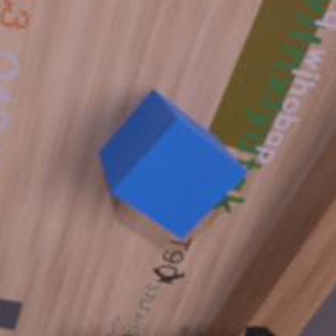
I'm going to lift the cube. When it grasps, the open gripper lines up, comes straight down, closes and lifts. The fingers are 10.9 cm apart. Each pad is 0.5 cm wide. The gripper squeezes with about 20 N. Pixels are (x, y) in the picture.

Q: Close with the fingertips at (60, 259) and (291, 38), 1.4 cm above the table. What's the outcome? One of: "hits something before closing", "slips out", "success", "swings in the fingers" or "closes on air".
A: success
